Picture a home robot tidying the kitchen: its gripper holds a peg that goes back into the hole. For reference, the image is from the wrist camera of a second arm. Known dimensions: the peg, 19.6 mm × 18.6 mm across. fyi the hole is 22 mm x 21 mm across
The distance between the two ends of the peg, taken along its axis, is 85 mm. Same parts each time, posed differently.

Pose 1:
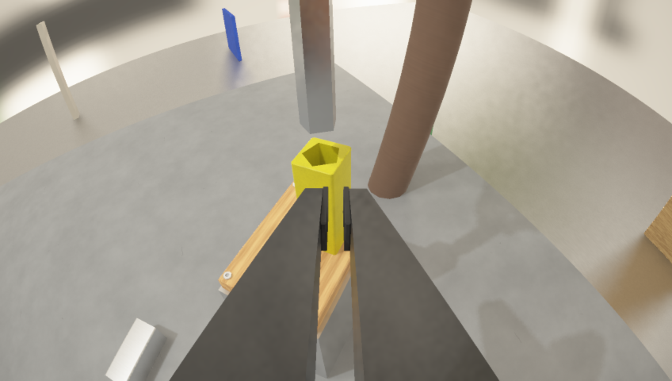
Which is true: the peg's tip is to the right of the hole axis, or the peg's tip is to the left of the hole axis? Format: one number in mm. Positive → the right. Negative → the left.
-0.3
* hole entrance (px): (321, 154)
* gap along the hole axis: 21.9 mm

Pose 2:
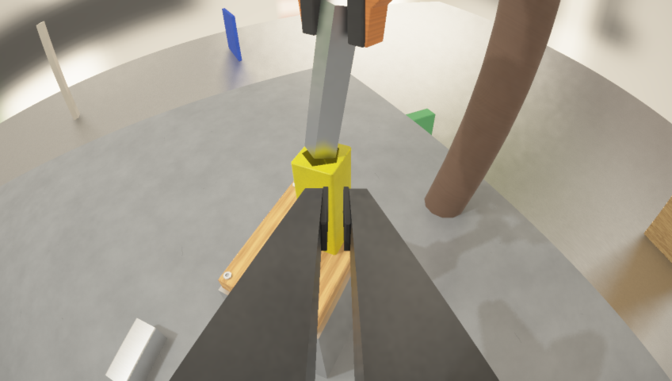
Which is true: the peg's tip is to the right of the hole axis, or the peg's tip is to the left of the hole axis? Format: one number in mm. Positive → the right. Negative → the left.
0.5
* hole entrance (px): (321, 154)
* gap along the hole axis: 1.6 mm

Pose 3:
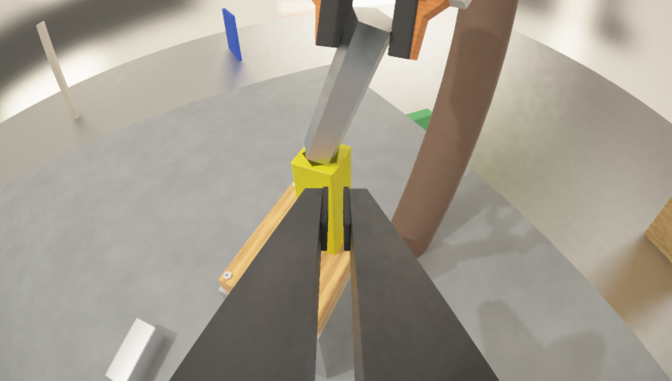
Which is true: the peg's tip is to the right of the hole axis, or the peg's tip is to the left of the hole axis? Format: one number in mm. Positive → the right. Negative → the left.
-1.0
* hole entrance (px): (321, 154)
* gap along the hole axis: 4.0 mm

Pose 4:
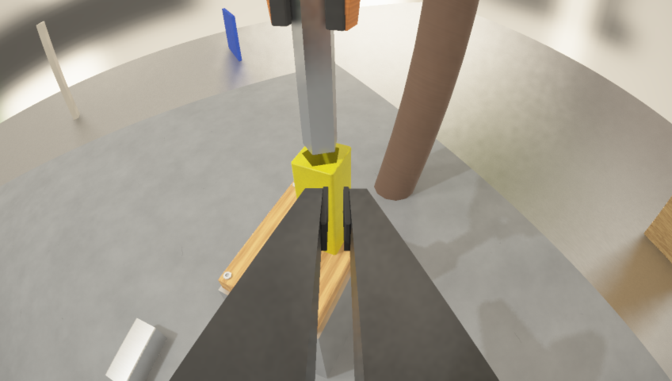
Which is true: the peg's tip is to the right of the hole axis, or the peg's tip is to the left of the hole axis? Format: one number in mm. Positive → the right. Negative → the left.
0.0
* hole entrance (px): (321, 154)
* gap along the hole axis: 7.1 mm

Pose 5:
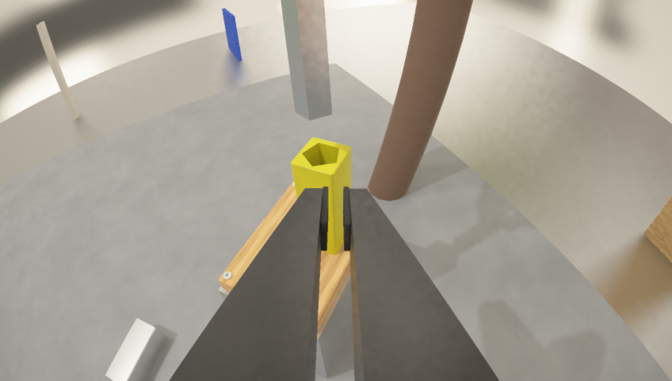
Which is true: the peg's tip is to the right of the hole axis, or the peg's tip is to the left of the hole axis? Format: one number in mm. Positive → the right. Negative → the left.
-1.9
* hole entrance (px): (321, 154)
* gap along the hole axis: 29.3 mm

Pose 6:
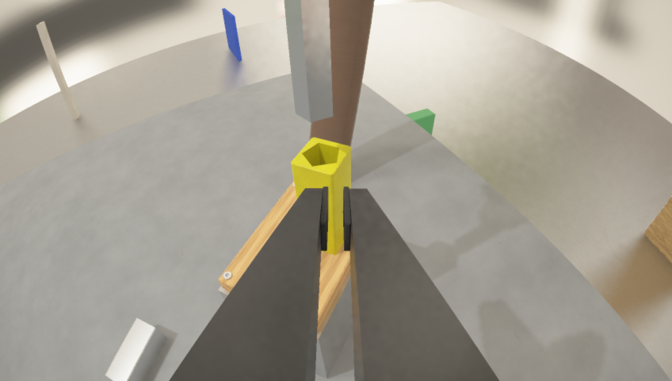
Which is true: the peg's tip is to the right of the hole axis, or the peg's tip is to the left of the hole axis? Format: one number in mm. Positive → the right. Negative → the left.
-1.7
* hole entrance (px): (321, 154)
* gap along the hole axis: 29.4 mm

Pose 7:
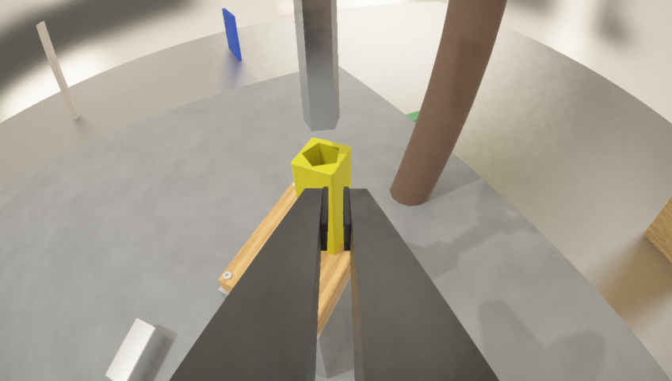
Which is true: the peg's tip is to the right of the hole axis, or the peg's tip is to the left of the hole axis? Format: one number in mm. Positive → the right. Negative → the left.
1.3
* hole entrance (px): (321, 154)
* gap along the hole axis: 20.6 mm

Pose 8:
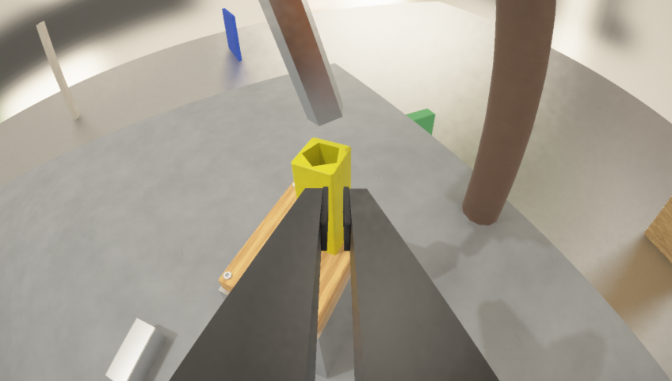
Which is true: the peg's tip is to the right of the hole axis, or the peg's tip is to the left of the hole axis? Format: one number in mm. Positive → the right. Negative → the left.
3.9
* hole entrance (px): (321, 154)
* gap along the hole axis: 30.1 mm
